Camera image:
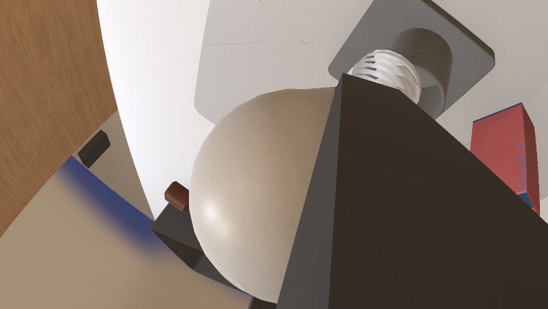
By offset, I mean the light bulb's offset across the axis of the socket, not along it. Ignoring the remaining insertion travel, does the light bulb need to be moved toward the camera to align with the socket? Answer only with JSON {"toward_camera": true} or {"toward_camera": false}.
{"toward_camera": false}
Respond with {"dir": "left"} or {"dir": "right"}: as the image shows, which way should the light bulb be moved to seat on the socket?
{"dir": "right"}
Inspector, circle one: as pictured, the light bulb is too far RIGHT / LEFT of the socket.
Left
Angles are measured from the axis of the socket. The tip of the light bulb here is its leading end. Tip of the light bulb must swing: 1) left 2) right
1
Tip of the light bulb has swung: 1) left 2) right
2
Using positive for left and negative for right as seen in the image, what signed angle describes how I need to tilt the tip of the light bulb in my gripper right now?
9°
